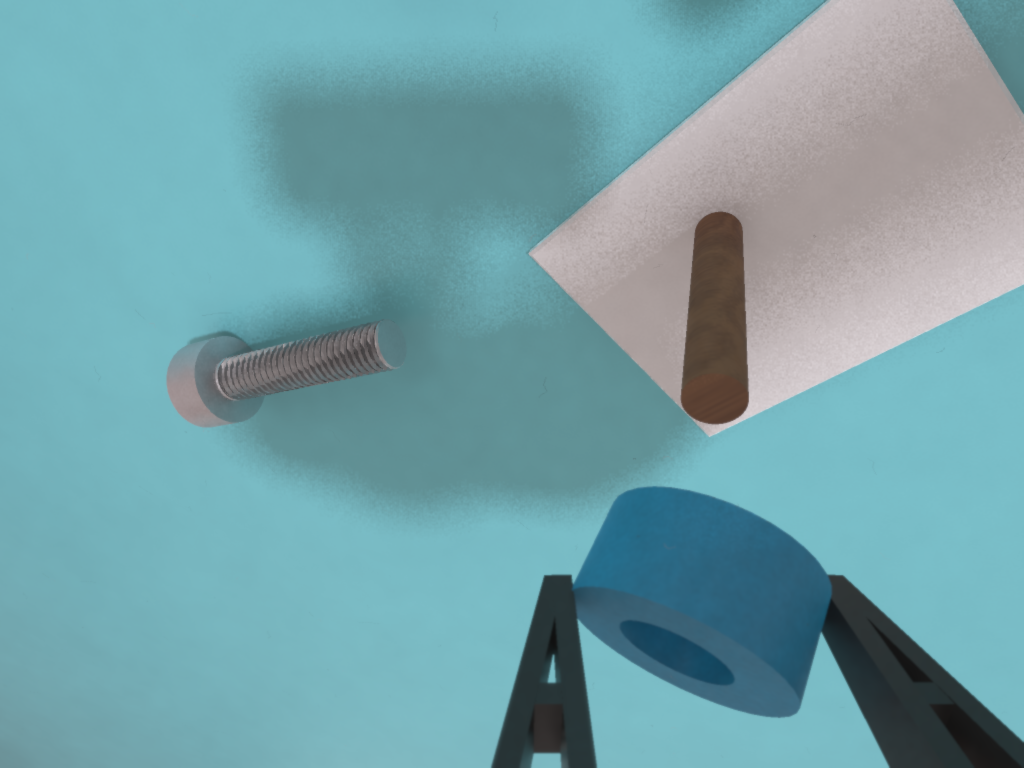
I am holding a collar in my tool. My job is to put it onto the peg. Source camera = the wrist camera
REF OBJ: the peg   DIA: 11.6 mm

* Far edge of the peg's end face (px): (713, 424)
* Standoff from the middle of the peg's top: 33.4 mm
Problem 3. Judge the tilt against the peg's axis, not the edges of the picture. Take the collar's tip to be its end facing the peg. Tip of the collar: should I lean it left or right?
Left.
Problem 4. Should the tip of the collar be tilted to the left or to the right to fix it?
The tip should be tilted to the left.
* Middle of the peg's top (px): (714, 399)
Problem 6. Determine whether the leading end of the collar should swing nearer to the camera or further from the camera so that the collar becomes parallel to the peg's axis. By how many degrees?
Further, 13°
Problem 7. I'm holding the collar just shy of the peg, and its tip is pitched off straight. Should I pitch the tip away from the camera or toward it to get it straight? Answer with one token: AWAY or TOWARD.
AWAY
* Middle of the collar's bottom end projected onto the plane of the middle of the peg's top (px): (717, 399)
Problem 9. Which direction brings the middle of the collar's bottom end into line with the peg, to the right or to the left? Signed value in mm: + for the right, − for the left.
-0.5
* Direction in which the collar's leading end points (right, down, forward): [0.48, -0.73, 0.48]
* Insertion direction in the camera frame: [0.24, -0.61, 0.75]
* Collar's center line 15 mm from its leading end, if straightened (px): (711, 650)
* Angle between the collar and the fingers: 41°
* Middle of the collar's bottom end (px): (713, 551)
